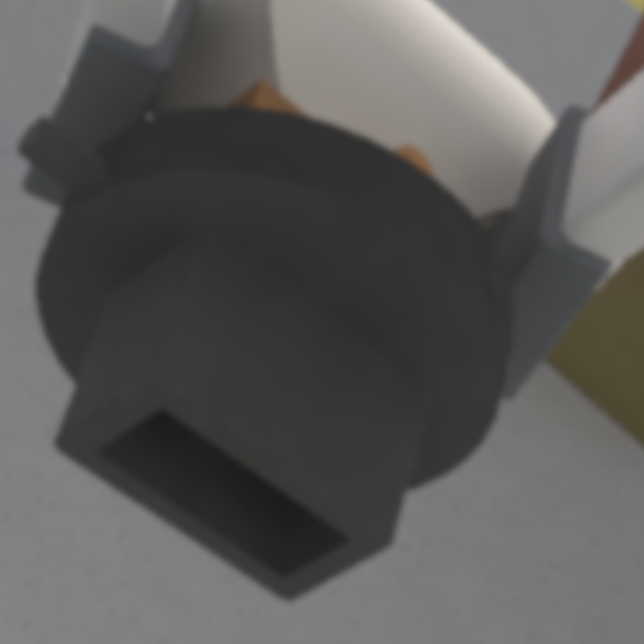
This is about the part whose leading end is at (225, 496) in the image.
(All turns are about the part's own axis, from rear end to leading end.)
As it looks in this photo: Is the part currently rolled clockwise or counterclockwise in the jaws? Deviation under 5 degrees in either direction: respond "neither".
Clockwise

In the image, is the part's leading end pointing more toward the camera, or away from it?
Toward

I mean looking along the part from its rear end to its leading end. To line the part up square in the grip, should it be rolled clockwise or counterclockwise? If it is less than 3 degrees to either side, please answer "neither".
Clockwise

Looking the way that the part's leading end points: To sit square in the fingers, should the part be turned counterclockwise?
No
